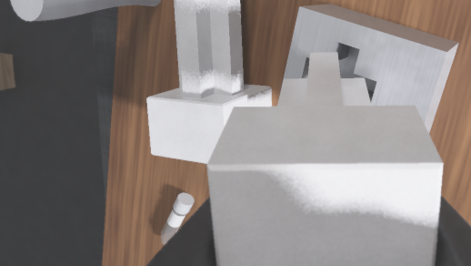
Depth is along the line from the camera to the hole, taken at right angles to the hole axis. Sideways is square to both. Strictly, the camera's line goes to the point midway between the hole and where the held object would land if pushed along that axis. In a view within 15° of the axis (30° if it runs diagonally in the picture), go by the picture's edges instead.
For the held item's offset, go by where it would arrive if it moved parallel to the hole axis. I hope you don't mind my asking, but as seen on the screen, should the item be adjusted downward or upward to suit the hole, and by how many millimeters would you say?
Upward, 1.1 mm
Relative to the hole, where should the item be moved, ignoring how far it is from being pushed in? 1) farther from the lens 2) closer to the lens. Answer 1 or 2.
2
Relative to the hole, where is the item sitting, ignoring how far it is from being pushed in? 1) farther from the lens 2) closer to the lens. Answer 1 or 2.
1
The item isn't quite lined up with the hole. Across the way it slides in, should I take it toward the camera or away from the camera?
toward
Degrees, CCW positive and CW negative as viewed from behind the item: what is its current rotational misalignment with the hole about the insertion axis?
13.4°
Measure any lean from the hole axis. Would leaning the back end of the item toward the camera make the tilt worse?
Yes
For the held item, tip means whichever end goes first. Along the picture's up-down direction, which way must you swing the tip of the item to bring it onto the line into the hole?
Downward
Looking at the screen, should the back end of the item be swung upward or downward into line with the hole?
upward
